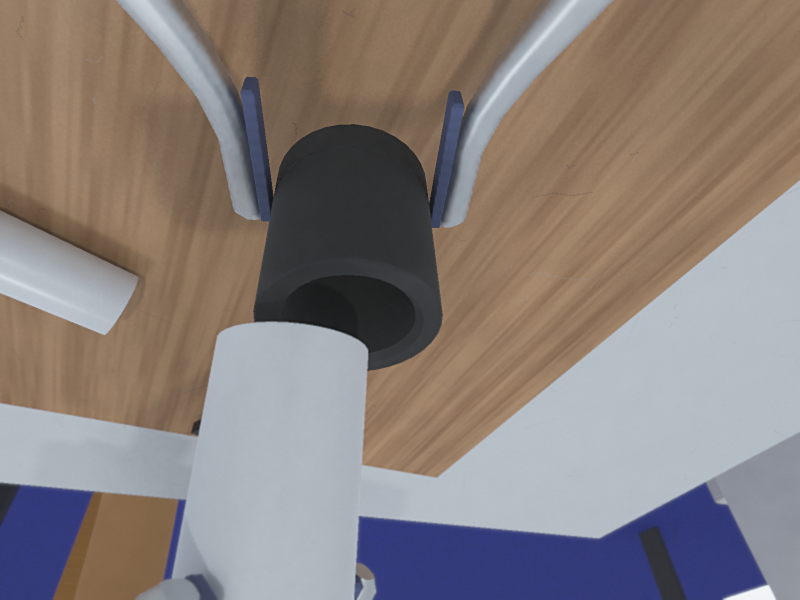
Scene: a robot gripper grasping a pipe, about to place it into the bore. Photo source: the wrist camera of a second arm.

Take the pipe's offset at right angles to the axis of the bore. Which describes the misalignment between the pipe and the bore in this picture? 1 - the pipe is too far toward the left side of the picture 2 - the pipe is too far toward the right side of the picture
1
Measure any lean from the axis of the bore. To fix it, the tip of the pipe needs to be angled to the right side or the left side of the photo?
It needs to be angled to the left side.
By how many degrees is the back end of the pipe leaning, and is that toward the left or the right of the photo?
1.8°, toward the left.
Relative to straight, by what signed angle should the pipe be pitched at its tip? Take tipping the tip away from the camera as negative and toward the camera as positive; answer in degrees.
-15.8°
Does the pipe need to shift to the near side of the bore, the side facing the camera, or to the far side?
far
